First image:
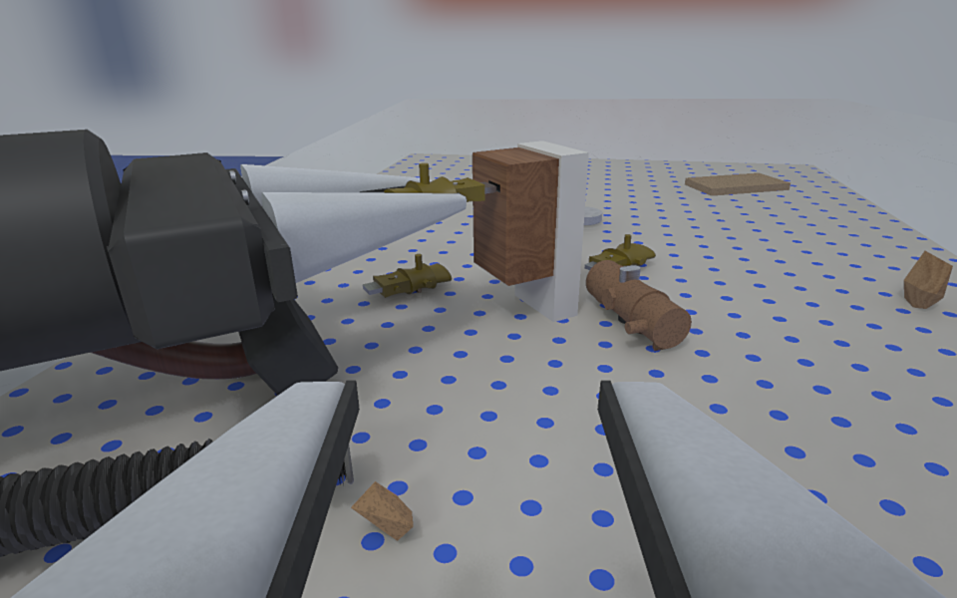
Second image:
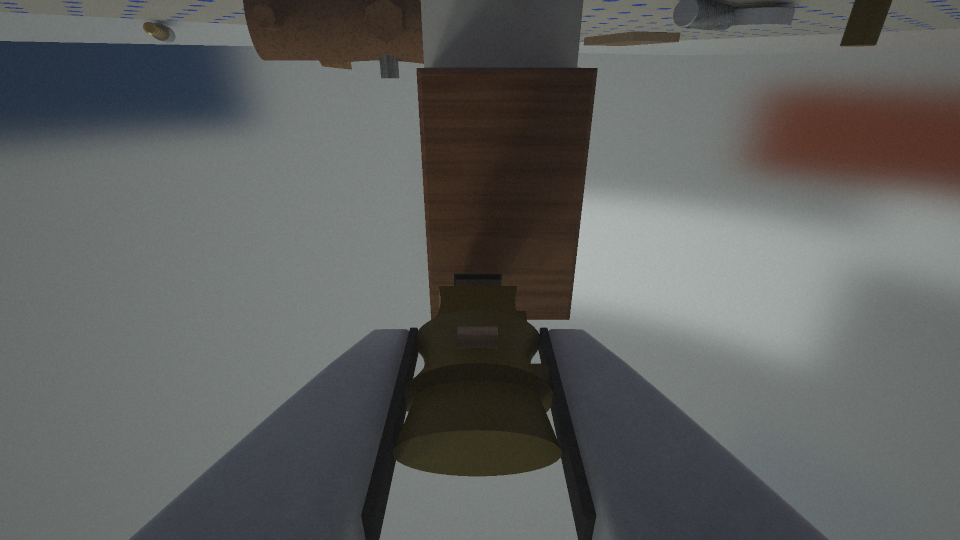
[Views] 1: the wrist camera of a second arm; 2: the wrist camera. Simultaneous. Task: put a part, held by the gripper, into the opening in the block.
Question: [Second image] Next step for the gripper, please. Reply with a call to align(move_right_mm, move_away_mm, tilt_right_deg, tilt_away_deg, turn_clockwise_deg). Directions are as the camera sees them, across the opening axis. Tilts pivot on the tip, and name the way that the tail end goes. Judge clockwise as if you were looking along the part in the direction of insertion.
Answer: align(0.0, 0.0, 0, 0, 0)
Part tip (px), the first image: (490, 186)
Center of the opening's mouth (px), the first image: (494, 186)
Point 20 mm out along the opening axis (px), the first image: (452, 192)
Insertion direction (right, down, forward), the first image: [0.88, -0.21, 0.42]
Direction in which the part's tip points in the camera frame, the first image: [0.88, -0.21, 0.42]
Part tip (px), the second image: (477, 284)
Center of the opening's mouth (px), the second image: (477, 280)
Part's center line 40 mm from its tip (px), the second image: (477, 423)
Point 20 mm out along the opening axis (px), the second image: (477, 331)
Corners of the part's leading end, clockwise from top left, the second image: (456, 279), (498, 279), (498, 288), (457, 288)
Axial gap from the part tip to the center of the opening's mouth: 1.7 mm
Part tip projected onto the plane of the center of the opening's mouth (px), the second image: (477, 280)
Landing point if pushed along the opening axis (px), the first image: (494, 186)
